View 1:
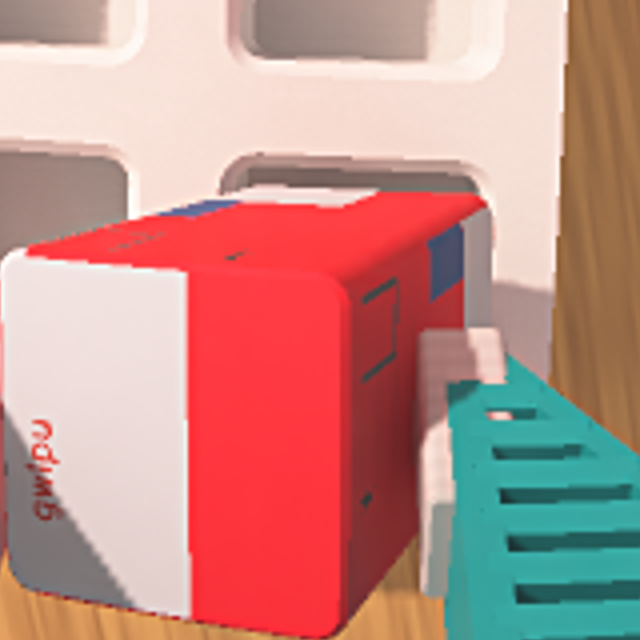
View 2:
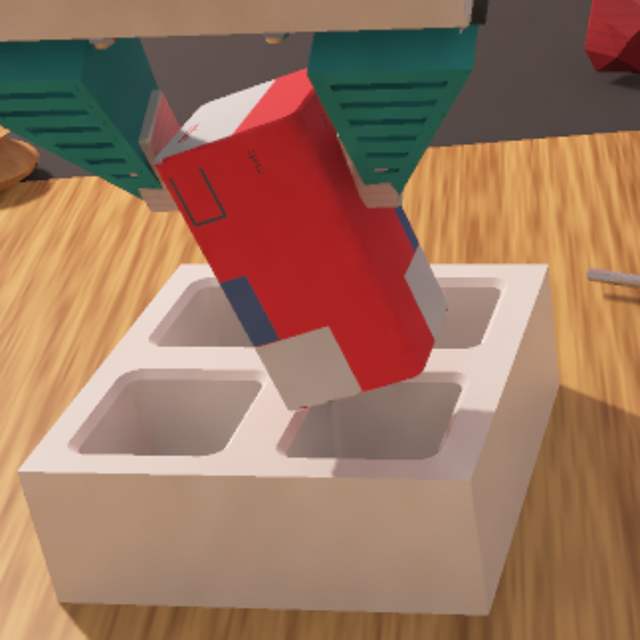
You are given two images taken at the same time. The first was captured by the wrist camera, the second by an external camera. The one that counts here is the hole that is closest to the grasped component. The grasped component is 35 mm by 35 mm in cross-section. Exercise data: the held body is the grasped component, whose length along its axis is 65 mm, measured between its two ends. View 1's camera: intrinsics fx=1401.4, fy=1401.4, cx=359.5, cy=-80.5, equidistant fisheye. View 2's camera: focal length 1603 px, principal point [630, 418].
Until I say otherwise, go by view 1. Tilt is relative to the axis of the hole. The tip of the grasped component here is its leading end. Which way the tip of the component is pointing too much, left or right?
It points too much to the right.

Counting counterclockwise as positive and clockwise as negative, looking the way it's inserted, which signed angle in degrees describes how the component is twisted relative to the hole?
2°

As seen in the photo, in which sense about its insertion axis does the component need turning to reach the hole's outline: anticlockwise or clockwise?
clockwise

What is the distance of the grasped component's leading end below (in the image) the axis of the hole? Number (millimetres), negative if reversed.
0.4
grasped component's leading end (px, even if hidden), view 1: [363, 318]
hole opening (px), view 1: [353, 293]
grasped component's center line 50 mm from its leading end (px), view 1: [222, 410]
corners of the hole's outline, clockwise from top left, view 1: [233, 165], [484, 175], [471, 416], [225, 406]
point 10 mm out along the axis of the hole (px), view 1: [353, 307]
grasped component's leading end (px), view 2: [371, 358]
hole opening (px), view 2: [375, 413]
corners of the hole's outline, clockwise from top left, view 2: [323, 374], [464, 375], [431, 455], [280, 452]
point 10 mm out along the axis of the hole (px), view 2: [369, 377]
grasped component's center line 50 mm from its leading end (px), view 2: [275, 169]
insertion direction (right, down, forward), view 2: [0.06, 0.85, 0.53]
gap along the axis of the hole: 15.3 mm
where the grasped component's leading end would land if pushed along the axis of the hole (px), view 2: [380, 413]
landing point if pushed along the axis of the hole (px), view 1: [362, 296]

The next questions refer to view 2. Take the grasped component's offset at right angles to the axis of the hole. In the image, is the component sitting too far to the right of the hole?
Yes
